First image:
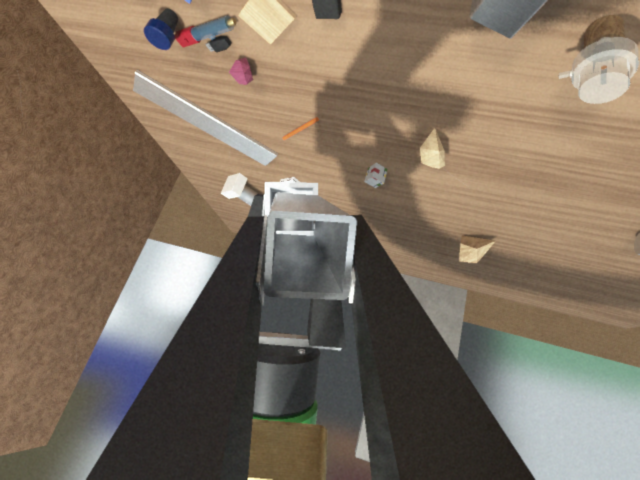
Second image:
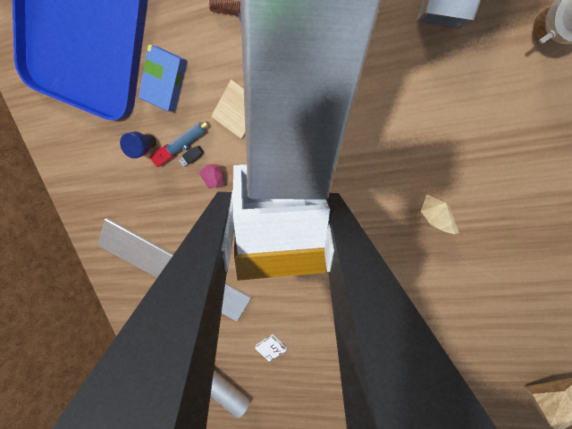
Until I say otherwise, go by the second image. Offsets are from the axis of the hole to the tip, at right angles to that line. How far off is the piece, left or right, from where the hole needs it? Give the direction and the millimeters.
3.9 mm right
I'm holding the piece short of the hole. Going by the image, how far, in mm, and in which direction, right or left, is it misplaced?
3.9 mm, right
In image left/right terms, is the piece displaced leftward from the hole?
No
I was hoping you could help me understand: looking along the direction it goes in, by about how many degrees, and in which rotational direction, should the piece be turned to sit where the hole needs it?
4° counterclockwise
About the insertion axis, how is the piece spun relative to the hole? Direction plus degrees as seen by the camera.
CW 4°
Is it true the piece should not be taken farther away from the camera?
No
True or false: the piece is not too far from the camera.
True
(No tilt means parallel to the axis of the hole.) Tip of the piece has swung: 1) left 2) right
1
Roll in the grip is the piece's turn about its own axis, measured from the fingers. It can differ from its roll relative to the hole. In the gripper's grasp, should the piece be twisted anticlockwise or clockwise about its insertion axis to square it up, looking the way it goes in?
Anticlockwise
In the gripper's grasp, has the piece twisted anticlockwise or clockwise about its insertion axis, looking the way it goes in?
Clockwise
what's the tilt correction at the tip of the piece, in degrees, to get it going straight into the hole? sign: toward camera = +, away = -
+12°
